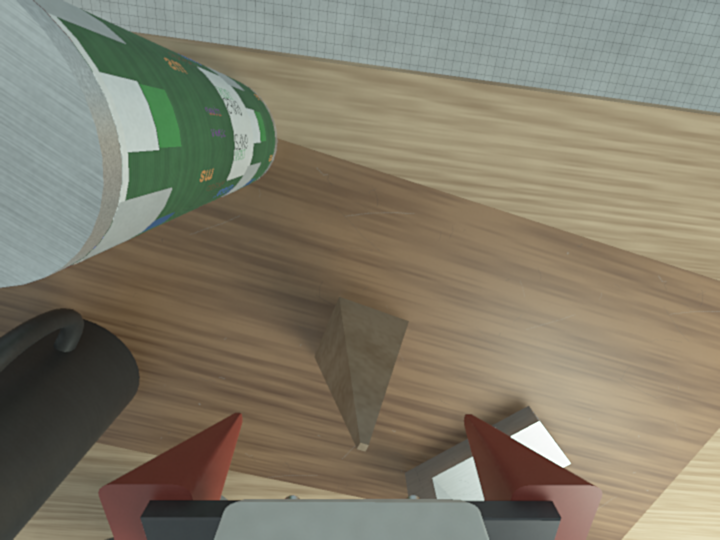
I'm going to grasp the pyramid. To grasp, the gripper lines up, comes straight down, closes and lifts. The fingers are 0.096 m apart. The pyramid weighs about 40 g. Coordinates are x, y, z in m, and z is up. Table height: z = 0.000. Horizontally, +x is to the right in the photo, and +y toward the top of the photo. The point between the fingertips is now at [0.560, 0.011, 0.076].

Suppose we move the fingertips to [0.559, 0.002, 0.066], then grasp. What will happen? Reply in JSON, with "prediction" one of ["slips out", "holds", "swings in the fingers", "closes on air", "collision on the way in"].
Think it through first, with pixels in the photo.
Open fingertips: [250, 416] and [455, 417]
Their height above the table: 0.066 m
Way in: clear.
The fingers overlap it by 0.017 m from their tips.
Width at the pads: 0.014 m
Once gripped, the pads press on it about 15° from head-on.
Weight: about 40 g
Center of mass: [361, 360], 0.001 m horizontally from the middle of where it's gripped
The pads can hold that.
Answer: {"prediction": "holds"}
